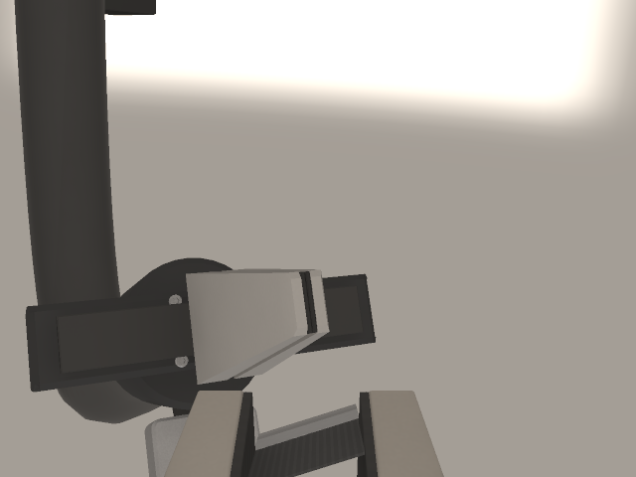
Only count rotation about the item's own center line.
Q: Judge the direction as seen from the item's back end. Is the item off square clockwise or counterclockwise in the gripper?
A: Counterclockwise
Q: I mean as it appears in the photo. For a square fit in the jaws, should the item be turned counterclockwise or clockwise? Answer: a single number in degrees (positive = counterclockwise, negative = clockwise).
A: -17.5
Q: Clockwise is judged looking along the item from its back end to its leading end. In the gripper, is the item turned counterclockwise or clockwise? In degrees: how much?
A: 17.5° counterclockwise
